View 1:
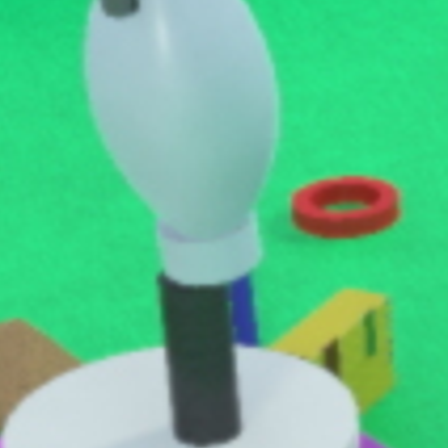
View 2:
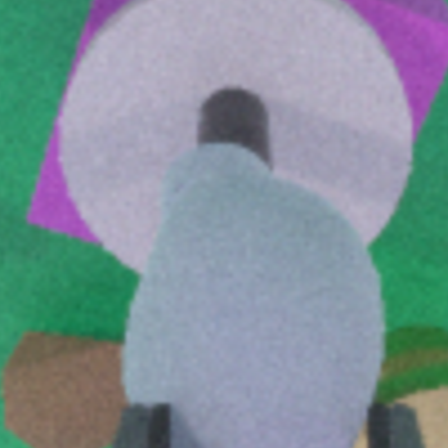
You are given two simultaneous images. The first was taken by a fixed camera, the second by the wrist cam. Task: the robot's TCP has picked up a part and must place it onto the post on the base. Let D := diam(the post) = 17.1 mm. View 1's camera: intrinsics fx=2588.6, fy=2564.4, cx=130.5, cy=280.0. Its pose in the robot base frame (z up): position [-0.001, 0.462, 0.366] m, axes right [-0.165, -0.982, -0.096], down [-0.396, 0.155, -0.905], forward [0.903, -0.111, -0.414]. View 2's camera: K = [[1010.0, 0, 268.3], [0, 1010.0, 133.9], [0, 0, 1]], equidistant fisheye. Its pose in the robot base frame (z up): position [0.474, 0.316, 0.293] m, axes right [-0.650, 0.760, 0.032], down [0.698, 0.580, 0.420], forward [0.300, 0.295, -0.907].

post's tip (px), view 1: [192, 275]
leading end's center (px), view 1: [212, 260]
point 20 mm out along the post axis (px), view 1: [185, 198]
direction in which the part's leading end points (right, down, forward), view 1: [0.17, 0.85, 0.49]
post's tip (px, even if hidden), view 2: [233, 203]
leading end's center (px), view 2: [217, 195]
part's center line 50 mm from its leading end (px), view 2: [251, 342]
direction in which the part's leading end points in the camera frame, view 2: [-0.15, -0.41, 0.90]
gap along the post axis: 3.5 mm
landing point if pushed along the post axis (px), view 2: [217, 186]
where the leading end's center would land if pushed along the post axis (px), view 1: [213, 273]
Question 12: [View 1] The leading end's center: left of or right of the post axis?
right
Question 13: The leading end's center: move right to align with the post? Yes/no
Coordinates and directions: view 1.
no
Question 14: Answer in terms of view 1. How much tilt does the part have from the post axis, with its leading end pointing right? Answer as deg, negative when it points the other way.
4
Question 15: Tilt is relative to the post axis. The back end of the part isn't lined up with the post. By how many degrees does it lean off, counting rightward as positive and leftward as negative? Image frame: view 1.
-4°
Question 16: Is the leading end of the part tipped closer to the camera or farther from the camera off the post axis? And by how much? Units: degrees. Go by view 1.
farther, 5°
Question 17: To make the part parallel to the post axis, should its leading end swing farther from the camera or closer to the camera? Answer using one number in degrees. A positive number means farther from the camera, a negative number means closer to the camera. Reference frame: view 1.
-5
